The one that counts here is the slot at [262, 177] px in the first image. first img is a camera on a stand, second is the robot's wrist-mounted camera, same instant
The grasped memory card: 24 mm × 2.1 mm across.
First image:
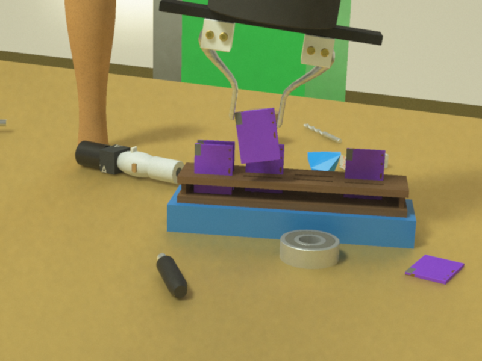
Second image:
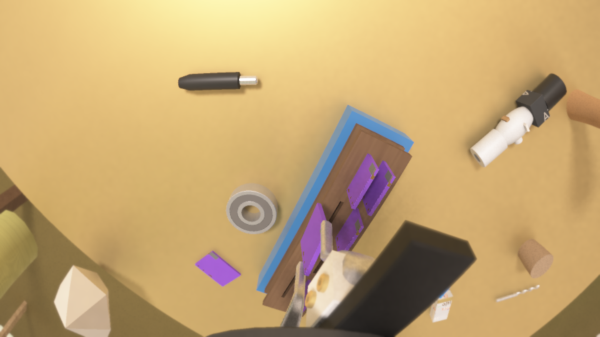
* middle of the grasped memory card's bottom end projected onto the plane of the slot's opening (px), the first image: (260, 183)
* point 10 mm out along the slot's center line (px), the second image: (333, 228)
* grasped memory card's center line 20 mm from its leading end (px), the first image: (256, 129)
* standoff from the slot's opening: 14.1 mm
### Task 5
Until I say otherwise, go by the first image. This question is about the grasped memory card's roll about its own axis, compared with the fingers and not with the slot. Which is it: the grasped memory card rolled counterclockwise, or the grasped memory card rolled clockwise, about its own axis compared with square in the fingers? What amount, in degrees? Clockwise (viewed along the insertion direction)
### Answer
0.1° clockwise
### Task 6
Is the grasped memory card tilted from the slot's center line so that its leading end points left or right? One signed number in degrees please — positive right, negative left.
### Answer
9.1
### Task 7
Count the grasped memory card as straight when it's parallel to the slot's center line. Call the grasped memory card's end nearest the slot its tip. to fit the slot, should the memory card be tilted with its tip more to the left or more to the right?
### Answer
left
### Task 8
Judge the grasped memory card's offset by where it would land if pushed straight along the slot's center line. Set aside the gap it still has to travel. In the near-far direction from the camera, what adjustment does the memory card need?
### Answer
Move it farther from the camera.
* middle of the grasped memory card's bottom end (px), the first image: (260, 161)
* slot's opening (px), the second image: (332, 218)
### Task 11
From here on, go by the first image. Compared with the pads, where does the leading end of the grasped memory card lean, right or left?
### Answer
right
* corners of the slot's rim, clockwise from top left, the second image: (340, 201), (344, 202), (324, 234), (321, 233)
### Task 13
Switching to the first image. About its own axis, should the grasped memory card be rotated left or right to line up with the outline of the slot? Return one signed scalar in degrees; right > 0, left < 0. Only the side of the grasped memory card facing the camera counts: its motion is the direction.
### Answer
-3.3
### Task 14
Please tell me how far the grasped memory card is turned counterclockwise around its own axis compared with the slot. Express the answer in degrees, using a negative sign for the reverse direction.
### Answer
3.3
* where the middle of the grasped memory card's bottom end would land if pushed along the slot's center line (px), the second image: (310, 209)
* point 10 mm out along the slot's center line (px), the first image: (263, 161)
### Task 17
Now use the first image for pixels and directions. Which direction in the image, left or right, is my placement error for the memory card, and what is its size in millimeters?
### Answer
Left, 1.6 mm
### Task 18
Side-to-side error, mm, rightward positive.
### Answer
-1.6 mm
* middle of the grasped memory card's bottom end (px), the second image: (310, 222)
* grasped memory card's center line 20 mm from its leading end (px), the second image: (314, 241)
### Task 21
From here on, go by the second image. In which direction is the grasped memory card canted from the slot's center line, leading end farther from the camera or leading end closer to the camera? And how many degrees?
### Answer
7.9° farther
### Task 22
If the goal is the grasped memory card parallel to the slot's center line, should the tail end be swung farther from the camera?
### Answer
yes
